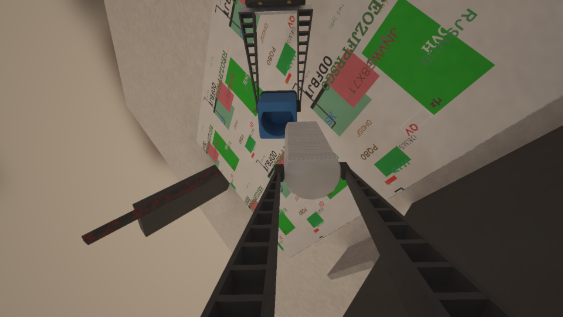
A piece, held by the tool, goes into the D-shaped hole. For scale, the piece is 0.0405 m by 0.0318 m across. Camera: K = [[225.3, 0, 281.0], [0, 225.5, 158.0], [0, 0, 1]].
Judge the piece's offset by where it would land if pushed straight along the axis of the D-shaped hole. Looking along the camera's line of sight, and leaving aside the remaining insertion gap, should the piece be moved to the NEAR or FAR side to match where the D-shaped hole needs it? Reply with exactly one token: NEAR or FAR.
NEAR

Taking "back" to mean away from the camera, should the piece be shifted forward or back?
forward

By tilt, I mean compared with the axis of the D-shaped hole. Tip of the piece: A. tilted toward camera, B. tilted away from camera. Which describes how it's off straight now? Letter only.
B

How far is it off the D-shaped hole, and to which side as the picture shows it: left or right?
30.7 mm to the right

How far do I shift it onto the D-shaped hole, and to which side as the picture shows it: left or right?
30.7 mm to the left
